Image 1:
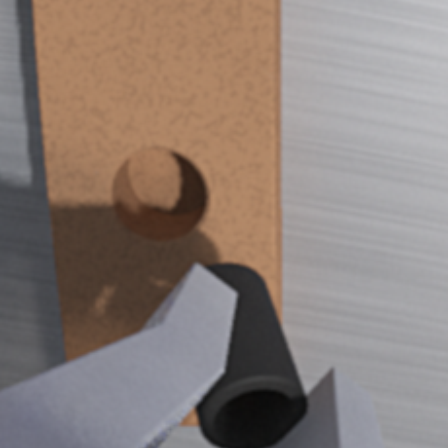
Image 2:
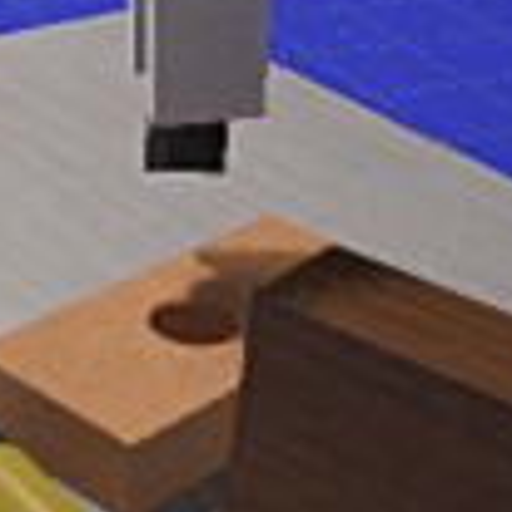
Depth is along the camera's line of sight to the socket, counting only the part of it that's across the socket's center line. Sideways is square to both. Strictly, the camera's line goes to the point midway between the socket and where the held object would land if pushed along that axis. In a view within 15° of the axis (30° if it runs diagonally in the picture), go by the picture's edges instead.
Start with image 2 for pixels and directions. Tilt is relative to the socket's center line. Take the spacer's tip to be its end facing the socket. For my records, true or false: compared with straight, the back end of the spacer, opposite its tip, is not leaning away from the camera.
False
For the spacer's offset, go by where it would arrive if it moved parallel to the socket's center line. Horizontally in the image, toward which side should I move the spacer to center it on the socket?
The right.
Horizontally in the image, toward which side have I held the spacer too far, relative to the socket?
The left.
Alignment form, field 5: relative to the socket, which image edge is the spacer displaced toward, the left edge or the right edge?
Left edge
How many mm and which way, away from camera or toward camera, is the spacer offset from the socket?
15.7 mm away from the camera.
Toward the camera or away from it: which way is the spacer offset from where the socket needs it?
Away
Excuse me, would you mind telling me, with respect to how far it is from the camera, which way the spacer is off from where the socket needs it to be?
Too far from the camera
